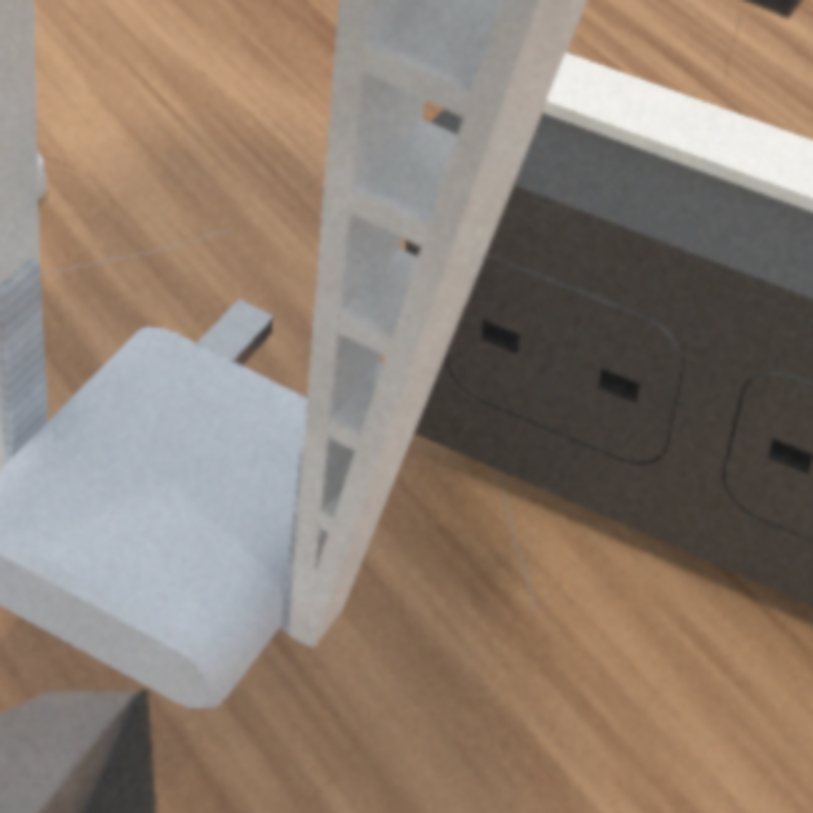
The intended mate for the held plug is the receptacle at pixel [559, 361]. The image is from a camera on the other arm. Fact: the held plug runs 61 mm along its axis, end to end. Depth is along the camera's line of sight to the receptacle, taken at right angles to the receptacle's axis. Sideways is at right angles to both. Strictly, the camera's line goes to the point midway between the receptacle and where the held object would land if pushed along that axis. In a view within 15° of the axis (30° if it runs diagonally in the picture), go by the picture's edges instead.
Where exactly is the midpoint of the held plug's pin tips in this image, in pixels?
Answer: [317, 344]
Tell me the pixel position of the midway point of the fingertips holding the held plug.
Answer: [161, 538]
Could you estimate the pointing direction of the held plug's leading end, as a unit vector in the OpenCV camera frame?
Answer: [0.44, -0.59, 0.68]
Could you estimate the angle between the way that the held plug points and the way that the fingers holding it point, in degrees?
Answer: 90°
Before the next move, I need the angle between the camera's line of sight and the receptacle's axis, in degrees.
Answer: 48°
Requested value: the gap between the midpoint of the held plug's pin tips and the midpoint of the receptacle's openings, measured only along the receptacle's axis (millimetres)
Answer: 28 mm
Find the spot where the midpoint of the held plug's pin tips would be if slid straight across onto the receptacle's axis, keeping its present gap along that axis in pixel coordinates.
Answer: [480, 469]
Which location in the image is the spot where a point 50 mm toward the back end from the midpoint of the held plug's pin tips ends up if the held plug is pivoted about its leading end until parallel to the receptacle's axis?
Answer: [121, 563]
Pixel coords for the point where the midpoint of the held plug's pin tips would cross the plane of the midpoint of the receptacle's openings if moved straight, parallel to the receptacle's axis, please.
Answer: [407, 244]
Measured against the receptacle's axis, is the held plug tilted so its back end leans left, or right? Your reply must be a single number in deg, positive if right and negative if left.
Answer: 0
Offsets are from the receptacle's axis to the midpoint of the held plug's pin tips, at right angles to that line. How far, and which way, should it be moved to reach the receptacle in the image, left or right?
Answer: 32 mm right
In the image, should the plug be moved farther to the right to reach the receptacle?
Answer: Yes
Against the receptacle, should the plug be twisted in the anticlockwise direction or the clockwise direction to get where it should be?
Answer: anticlockwise
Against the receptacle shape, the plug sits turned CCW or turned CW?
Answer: CW
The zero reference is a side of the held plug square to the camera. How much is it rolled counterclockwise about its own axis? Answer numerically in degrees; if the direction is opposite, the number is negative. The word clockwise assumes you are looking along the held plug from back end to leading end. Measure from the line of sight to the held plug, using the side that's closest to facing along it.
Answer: 23
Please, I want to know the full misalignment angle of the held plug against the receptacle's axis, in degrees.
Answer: 1°
